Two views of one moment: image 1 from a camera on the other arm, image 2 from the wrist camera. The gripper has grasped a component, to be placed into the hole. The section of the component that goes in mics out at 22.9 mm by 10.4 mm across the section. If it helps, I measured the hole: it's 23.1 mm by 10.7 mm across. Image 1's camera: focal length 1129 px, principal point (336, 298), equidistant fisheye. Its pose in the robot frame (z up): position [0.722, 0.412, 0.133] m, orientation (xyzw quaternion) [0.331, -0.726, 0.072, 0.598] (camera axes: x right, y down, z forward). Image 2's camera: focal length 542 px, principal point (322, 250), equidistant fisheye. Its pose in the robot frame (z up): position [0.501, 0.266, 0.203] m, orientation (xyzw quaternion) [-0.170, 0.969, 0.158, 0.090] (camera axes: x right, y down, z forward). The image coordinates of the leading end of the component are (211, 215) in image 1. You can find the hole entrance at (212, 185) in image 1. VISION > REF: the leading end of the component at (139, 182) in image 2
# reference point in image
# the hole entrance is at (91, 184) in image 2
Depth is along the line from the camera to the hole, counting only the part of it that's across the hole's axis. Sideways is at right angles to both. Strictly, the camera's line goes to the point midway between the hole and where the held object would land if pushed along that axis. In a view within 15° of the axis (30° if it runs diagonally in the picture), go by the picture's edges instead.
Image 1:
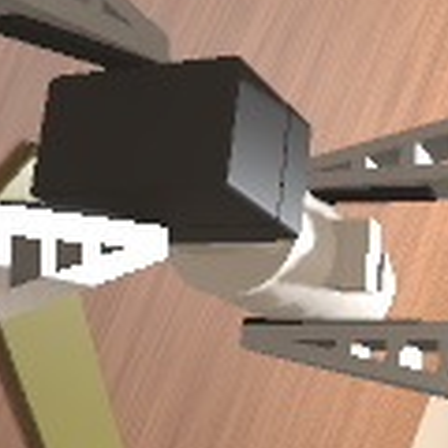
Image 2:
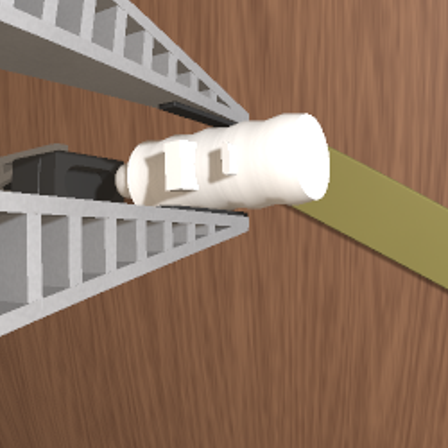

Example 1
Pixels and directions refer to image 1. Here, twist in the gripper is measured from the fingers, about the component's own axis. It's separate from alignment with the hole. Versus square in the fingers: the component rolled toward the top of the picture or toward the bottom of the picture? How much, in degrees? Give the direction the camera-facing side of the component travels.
Down, 2°

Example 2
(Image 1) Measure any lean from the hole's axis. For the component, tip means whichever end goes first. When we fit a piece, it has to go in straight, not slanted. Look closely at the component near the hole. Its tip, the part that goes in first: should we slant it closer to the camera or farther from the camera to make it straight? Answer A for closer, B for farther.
B

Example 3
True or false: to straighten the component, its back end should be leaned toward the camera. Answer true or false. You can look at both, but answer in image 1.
true

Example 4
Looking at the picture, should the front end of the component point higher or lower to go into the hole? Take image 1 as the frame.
higher

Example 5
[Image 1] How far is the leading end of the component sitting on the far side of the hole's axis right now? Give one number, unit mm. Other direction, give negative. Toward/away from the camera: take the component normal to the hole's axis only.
6.3

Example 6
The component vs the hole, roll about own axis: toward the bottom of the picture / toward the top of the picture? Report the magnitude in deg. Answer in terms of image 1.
Down, 2°

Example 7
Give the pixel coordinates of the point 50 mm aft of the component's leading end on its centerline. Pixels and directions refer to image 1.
(325, 278)

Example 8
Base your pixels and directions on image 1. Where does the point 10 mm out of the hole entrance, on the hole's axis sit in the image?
(241, 205)

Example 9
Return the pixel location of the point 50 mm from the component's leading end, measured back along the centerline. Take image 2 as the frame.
(282, 160)

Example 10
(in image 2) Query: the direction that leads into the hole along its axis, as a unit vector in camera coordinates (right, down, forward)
[-0.92, 0.00, 0.39]

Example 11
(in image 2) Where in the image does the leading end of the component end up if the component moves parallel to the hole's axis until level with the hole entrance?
(108, 185)

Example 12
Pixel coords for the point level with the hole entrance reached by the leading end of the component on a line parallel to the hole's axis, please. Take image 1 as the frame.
(169, 187)
